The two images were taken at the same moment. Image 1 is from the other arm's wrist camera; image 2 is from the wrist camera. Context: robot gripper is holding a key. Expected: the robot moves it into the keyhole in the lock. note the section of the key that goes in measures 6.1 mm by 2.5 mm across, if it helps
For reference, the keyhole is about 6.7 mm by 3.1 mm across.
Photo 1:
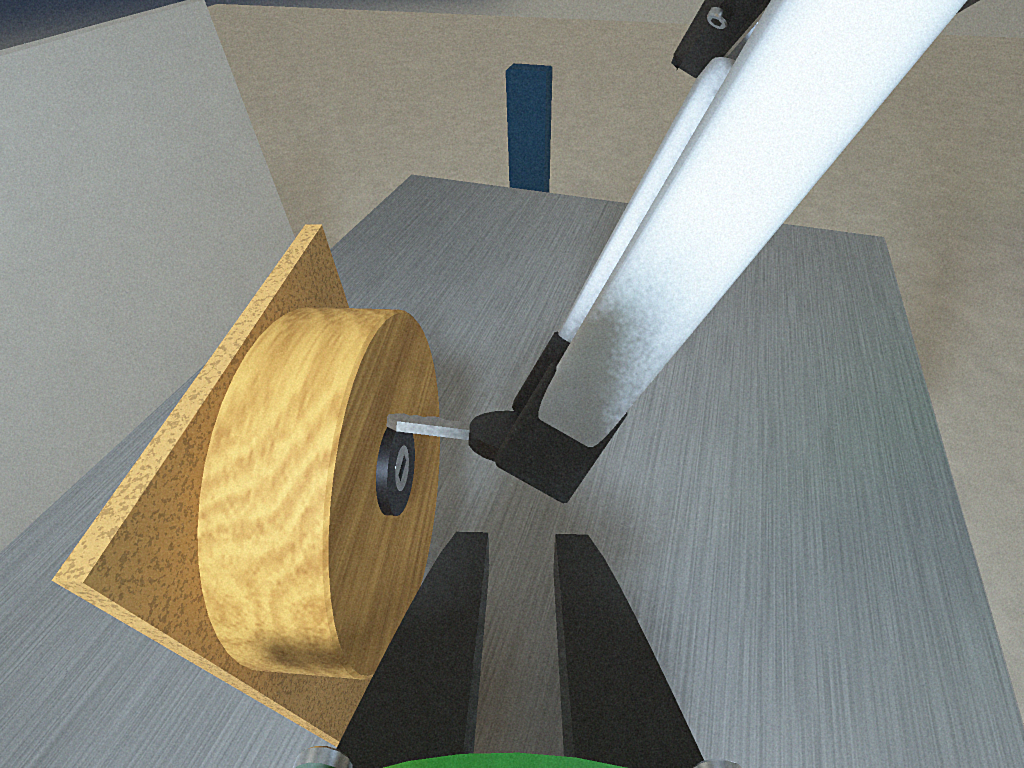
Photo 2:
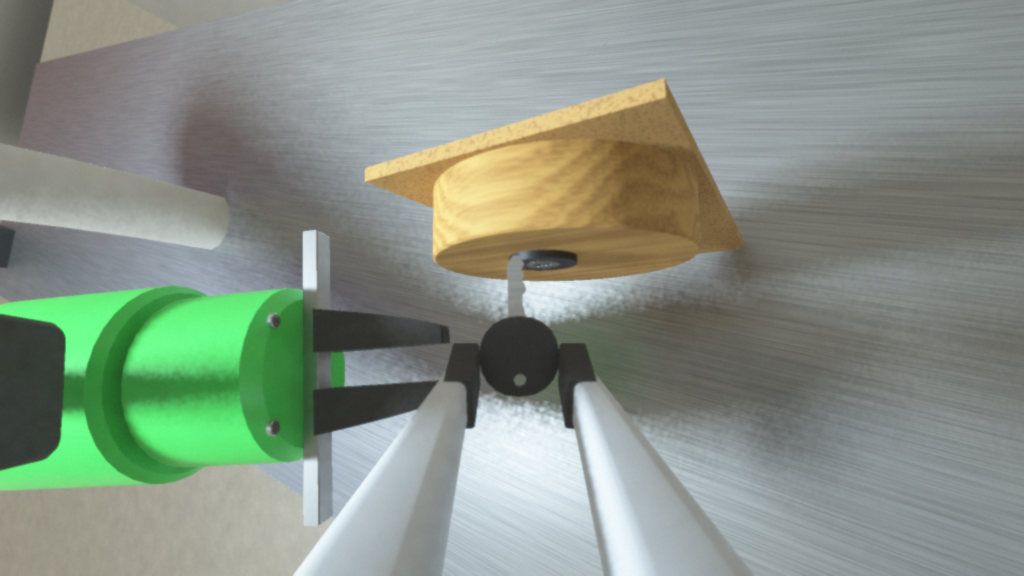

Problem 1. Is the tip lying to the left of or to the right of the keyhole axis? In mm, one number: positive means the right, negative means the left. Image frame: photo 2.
-9

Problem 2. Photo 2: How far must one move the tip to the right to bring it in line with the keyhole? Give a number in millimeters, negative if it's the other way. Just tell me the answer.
9
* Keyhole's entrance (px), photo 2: [543, 264]

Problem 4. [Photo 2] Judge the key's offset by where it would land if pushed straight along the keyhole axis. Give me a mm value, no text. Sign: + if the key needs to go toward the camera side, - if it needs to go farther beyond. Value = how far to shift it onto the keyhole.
-18
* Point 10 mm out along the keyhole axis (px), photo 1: [439, 469]

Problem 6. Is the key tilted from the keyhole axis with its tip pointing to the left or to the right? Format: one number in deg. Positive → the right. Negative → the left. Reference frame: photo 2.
-1
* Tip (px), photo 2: [515, 255]
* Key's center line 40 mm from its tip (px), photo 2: [520, 378]
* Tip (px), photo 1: [387, 420]
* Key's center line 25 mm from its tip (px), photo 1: [491, 432]
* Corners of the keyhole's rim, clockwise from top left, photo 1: [404, 454], [406, 460], [400, 481], [398, 475]
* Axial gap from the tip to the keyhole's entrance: 0 mm
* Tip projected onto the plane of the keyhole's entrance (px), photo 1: [386, 420]
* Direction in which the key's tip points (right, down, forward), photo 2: [-0.03, -1.00, 0.06]
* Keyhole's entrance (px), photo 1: [402, 468]
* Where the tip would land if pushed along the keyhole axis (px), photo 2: [515, 255]

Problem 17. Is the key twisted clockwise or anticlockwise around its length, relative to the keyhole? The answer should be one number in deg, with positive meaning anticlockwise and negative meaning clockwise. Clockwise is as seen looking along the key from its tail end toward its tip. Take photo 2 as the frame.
-31

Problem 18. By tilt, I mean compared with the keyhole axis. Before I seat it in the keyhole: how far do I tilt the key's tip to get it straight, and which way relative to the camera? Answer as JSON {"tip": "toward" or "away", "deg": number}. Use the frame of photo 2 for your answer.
{"tip": "away", "deg": 5}

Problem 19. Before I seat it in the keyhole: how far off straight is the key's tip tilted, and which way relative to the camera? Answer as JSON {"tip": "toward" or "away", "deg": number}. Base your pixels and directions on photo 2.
{"tip": "toward", "deg": 5}
